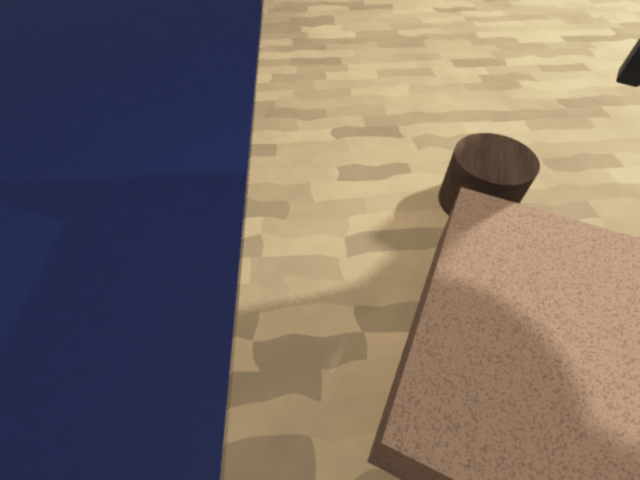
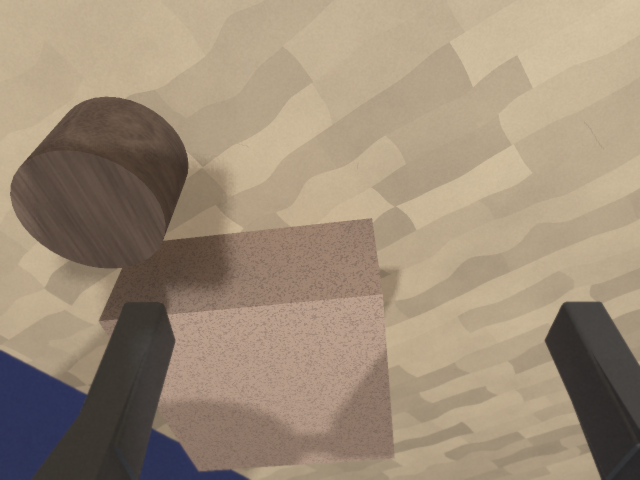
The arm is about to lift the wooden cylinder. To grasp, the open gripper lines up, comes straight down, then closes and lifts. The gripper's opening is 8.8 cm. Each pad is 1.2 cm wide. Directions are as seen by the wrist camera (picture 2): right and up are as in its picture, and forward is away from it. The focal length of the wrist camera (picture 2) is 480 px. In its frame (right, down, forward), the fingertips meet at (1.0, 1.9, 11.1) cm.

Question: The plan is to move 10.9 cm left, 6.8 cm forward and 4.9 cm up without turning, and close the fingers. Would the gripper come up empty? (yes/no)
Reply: yes

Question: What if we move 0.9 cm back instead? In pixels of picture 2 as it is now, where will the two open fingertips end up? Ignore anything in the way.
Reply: (158, 329) and (571, 328)

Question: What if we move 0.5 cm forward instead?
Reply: (177, 318) and (541, 317)
